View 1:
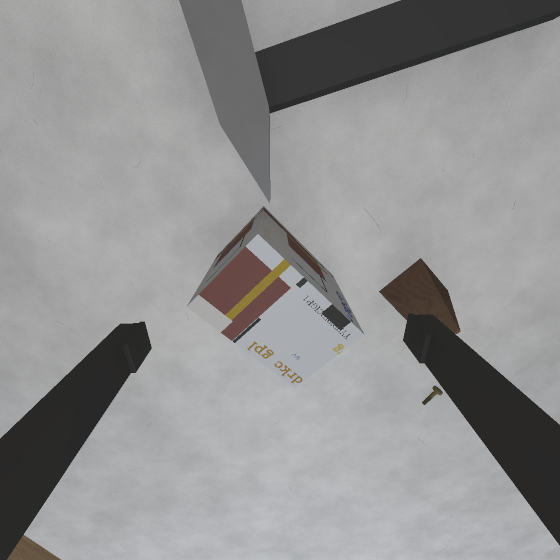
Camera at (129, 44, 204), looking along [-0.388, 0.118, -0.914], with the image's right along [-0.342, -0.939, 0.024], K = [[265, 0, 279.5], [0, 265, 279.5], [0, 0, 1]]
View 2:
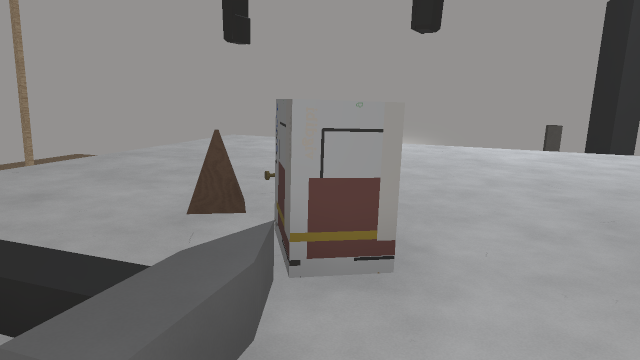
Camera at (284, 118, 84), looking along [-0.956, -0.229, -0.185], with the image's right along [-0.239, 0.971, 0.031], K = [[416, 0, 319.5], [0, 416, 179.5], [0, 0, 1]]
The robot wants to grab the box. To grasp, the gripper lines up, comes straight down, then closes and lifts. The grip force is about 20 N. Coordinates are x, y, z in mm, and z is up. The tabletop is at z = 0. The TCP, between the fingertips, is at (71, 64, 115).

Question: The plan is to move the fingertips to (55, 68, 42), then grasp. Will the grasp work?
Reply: Yes

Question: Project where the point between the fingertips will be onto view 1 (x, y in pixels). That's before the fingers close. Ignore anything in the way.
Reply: (278, 288)

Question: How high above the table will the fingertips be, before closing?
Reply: 42 mm

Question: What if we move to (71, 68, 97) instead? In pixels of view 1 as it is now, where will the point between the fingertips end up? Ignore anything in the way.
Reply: (267, 310)

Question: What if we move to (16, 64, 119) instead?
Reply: (318, 427)

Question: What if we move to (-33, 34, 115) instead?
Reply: (395, 465)

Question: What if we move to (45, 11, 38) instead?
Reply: (361, 272)
